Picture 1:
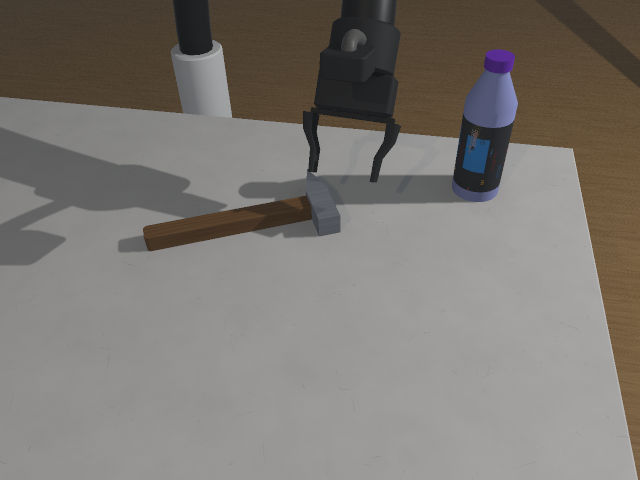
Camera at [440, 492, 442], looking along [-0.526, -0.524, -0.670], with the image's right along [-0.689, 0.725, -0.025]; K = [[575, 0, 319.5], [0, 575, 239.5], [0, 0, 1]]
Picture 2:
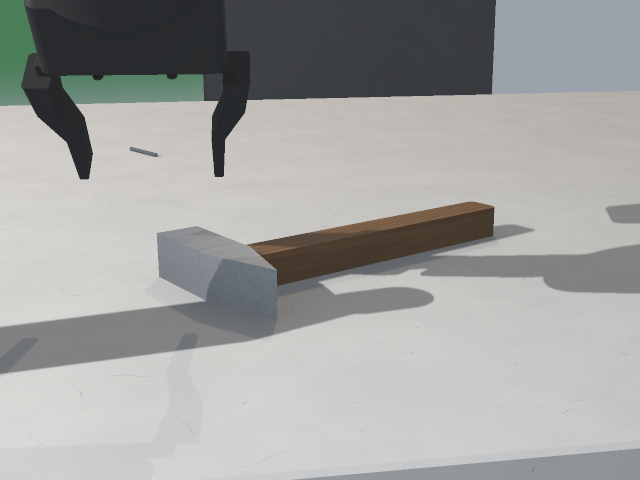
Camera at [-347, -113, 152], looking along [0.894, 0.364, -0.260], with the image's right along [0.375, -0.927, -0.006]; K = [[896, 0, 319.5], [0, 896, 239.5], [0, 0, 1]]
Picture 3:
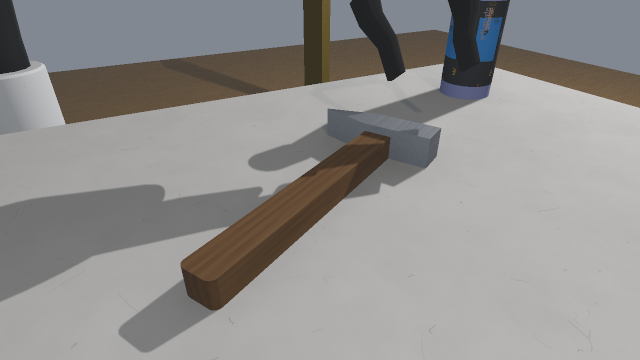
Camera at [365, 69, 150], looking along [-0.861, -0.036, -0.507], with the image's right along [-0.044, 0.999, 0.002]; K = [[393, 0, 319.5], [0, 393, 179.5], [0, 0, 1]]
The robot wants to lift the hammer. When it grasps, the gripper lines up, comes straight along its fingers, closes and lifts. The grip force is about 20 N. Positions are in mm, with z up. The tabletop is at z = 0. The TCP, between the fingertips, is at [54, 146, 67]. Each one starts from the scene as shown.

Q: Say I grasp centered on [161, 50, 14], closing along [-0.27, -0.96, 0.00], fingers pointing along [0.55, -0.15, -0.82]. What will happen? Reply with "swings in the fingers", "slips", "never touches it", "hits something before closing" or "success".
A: swings in the fingers

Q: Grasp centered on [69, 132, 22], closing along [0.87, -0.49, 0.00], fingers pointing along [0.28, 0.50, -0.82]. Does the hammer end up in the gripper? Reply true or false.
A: true

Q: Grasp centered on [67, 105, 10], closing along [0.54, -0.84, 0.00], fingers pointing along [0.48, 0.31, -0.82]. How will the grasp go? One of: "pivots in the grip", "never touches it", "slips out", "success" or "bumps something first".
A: bumps something first

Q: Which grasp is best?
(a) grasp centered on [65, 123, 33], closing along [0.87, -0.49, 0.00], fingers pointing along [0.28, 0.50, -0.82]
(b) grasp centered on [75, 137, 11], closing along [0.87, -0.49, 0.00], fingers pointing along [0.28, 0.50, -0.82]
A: (b)

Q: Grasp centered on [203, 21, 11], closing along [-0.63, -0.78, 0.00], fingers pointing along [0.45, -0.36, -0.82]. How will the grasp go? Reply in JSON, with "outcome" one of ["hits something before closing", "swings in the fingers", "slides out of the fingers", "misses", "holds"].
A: {"outcome": "swings in the fingers"}

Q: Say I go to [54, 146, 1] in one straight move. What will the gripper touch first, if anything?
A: The hammer
